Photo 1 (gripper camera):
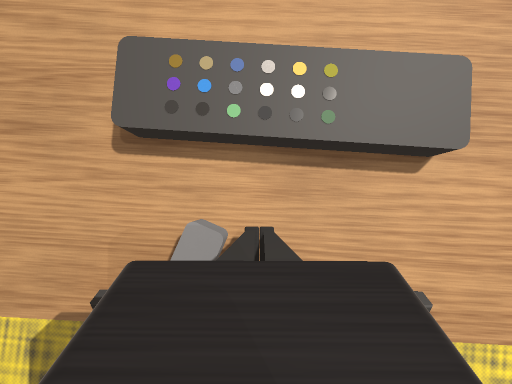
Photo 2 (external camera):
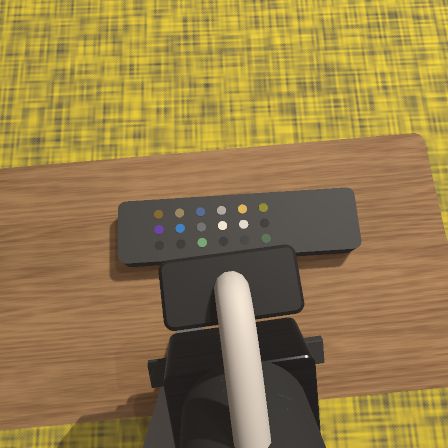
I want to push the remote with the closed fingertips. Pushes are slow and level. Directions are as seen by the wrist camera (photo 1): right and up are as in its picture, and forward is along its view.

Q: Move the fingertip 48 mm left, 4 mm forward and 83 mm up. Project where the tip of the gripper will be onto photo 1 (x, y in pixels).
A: [172, 78]

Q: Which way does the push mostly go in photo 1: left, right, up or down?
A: up

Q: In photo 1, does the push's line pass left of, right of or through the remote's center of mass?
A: Left of it

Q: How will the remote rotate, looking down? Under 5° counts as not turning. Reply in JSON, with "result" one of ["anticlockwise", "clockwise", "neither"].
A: {"result": "clockwise"}
